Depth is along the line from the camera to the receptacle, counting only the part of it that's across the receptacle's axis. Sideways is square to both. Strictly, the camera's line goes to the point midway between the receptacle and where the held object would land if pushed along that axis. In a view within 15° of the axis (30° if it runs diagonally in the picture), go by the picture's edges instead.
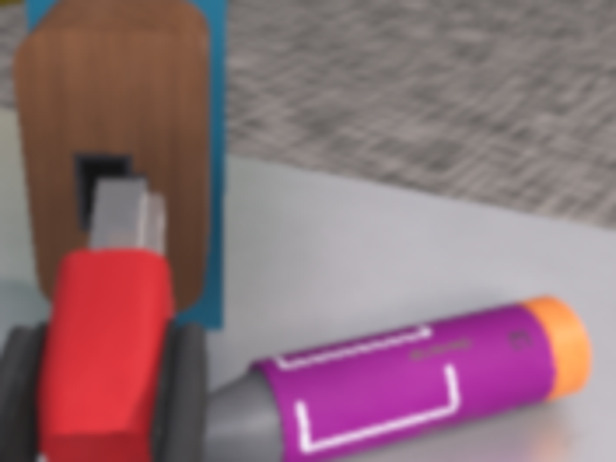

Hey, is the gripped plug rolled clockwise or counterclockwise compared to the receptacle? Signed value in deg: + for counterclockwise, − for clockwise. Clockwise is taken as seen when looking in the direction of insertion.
2

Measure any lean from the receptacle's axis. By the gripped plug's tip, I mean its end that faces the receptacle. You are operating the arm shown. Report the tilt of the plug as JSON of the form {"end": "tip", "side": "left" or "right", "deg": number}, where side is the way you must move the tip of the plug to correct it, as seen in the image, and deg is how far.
{"end": "tip", "side": "right", "deg": 7}

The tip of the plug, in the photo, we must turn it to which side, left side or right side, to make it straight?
right

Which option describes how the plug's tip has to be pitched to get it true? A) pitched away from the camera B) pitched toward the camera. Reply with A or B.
A

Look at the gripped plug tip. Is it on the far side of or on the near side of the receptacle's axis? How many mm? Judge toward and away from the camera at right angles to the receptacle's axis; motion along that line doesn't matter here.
3.7 mm to the near side

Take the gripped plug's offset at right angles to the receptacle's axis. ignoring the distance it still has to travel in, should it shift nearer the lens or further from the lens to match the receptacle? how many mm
further from the lens, 3.7 mm

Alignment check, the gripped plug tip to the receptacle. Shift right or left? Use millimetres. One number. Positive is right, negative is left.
-3.6

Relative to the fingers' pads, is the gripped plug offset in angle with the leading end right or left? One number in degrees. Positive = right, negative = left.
-2
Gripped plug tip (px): (126, 206)
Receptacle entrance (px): (105, 193)
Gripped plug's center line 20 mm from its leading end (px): (115, 313)
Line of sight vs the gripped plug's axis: 46°
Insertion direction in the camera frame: [-0.03, -0.47, 0.88]
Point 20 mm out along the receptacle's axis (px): (82, 260)
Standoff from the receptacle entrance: 8.5 mm
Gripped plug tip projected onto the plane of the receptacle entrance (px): (133, 180)
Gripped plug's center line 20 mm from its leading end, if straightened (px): (105, 280)
